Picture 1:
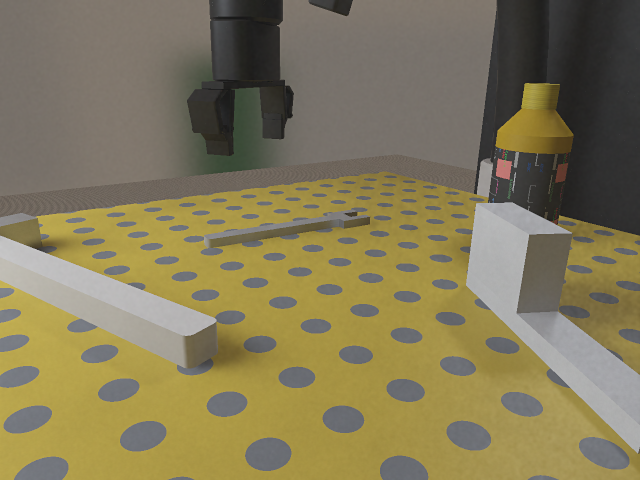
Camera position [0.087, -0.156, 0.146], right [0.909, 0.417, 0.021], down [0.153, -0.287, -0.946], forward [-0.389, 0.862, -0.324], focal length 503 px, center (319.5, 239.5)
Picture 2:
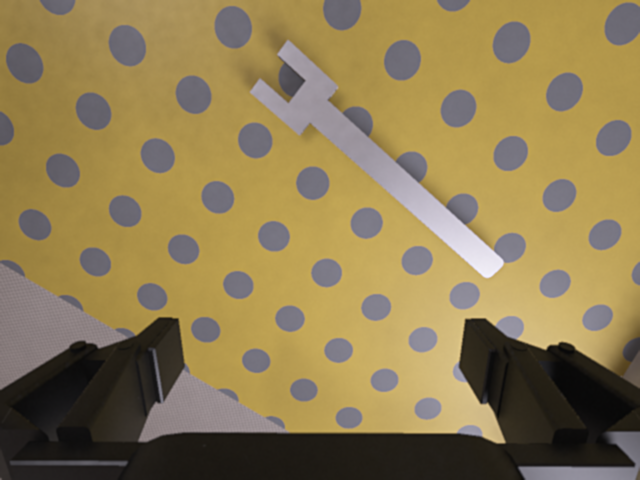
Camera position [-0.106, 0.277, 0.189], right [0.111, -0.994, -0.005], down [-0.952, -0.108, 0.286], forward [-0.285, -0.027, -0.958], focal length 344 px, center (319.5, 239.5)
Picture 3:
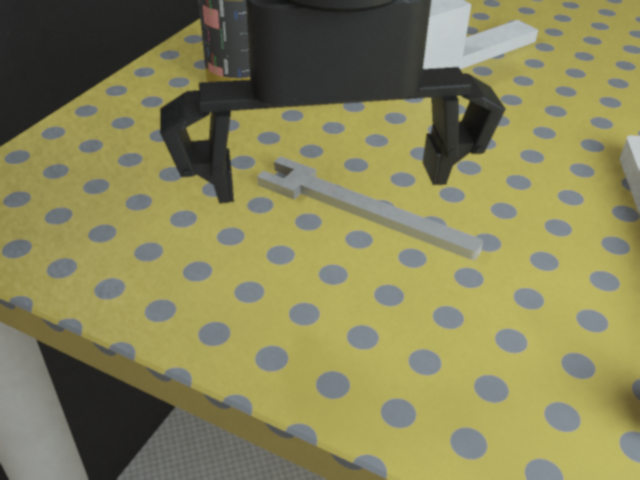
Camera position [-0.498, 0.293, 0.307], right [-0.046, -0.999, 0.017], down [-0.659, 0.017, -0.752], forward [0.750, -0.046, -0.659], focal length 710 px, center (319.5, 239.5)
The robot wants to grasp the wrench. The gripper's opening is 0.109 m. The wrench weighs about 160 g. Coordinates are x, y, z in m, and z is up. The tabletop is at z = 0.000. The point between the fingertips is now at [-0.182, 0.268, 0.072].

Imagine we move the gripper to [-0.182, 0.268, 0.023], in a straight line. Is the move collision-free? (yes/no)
yes

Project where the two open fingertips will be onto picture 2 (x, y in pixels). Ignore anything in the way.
[218, 289] and [425, 290]
